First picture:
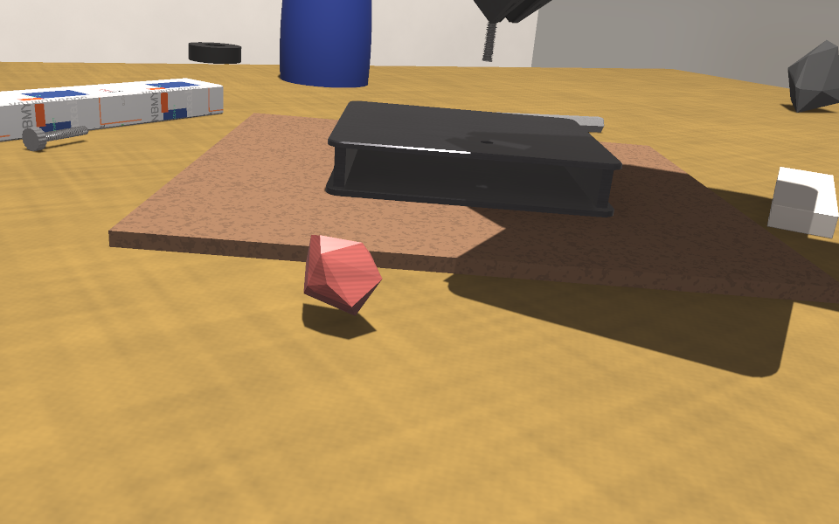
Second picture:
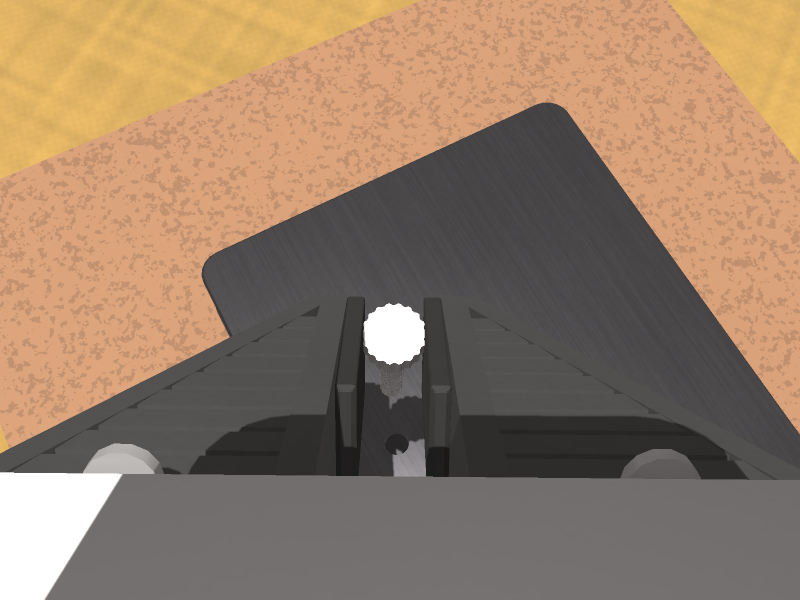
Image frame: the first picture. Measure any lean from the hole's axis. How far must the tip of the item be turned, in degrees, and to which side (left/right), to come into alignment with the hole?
2 degrees, right

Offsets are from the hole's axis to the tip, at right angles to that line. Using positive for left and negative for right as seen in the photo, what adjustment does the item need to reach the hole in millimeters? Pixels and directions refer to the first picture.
-2.5 mm
